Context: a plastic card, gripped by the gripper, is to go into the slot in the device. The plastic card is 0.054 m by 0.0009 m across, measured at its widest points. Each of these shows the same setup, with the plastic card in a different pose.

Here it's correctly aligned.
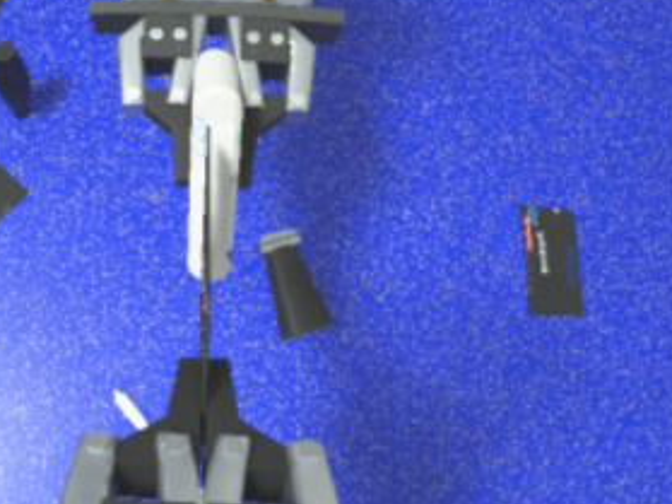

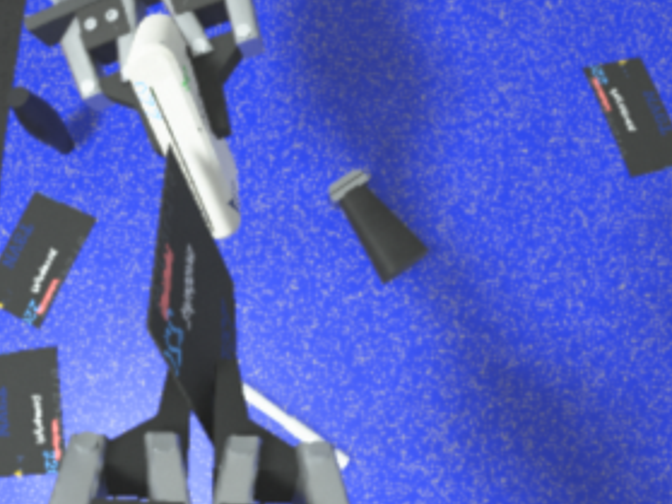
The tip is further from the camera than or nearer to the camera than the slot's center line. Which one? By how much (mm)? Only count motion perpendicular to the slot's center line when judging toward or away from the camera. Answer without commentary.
Further, 14.0 mm
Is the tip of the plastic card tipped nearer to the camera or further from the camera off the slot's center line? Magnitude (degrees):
Further, 1°
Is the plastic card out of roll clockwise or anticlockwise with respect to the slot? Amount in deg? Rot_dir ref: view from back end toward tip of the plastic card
Anticlockwise, 1°
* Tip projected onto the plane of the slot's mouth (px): (203, 203)

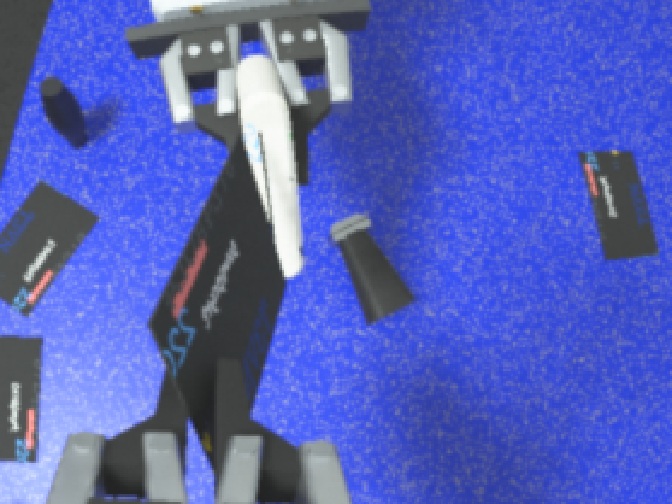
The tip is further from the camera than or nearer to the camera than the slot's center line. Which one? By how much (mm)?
Nearer, 7.2 mm
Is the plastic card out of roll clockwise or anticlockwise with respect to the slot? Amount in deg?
Anticlockwise, 8°
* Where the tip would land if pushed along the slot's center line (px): (261, 187)

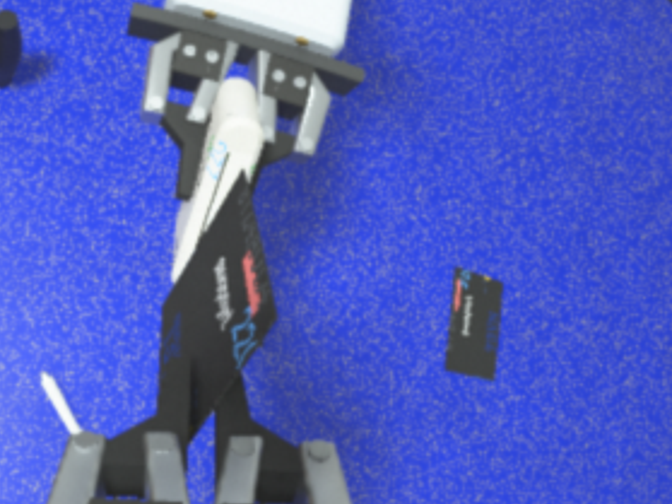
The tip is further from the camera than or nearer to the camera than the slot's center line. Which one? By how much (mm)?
Nearer, 2.3 mm
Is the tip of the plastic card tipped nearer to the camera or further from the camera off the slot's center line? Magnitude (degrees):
Further, 7°
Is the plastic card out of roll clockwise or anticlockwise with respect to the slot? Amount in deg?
Clockwise, 12°
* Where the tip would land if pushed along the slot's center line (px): (201, 216)

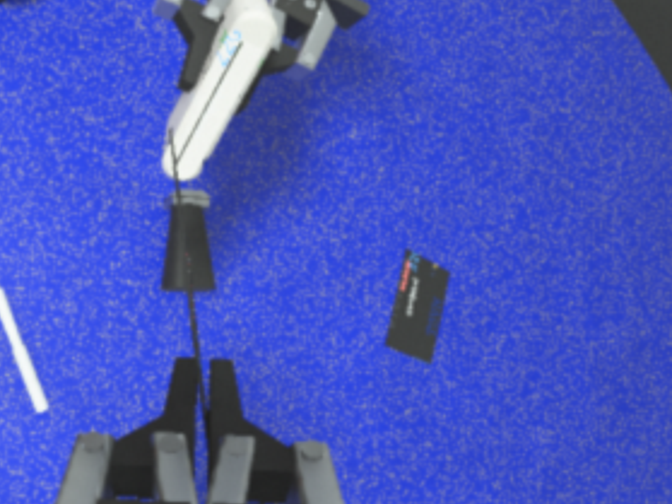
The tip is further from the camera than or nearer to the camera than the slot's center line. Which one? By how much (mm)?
Further, 16.6 mm
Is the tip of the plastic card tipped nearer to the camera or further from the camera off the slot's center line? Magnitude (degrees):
Nearer, 2°
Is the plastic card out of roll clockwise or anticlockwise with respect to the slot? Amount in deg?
Anticlockwise, 32°
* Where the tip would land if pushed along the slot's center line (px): (184, 150)
